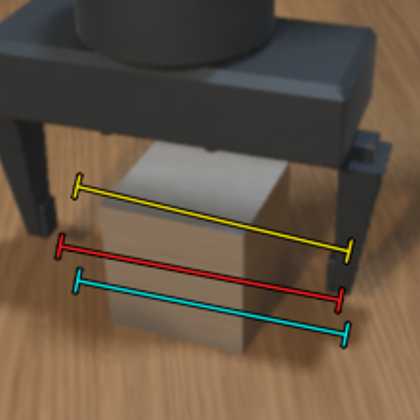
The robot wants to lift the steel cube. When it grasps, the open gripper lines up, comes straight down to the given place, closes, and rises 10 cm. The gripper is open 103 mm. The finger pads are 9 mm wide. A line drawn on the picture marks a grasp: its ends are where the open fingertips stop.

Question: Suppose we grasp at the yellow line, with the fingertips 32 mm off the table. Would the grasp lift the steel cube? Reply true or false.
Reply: true
